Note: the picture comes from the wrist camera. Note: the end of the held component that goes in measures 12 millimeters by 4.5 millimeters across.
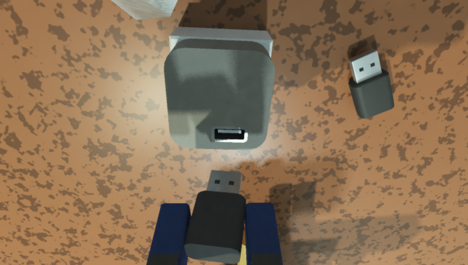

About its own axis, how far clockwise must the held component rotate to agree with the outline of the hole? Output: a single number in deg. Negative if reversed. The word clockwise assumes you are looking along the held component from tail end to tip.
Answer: 3
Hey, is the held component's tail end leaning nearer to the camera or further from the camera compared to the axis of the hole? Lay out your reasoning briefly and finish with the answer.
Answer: If it were straight, the held component would be seen about 40° from end-on
It's seen about 50° from end-on
Its tail end leans 50 - 40 = 10° further from the camera, so its tip points nearer to the camera
So: further
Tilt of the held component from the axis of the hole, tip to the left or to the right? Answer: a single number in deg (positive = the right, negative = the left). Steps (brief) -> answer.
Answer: Tip at [226, 174]
30 mm back along its center line: [212, 249]
If it were straight, that would be at [225, 240]
The difference has a component of 13.3 px to the left
At about 3.33 px/mm, that's 13.3 / 3.33 = 4.0 mm
Its tail end leans asin(4.0 / 30) = 8° that way, so its tip points to the right
So: 8
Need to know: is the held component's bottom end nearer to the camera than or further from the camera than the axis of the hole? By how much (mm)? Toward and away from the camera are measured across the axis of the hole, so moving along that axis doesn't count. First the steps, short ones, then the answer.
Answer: Tip at [226, 174], hole at [229, 134]
Gap along the axis ≈ 12.8 mm
Pushed straight in, it lands at [226, 155]
Its miss has a component of 20.9 px further from the camera
Scale that way ≈ 1.97 px/mm
Offset = 20.9 / 1.97 = 10.6 mm
So: further, 10.6 mm
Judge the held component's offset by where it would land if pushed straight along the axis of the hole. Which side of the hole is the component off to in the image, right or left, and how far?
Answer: Left, 1.0 mm
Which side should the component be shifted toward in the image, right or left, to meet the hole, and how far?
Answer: Right, 1.0 mm
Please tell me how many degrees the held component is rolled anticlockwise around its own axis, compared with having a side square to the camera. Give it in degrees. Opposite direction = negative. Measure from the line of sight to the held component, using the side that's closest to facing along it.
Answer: 8
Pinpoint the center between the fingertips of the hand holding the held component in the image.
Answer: [218, 213]
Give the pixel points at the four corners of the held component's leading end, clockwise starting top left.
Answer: [211, 169], [242, 172], [241, 179], [211, 176]
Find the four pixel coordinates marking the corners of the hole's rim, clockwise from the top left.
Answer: [214, 128], [245, 129], [244, 139], [214, 139]
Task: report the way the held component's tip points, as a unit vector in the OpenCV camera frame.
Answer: [0.12, -0.65, 0.75]
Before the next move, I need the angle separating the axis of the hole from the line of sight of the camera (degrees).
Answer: 31 deg
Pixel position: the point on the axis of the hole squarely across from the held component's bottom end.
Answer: [229, 152]
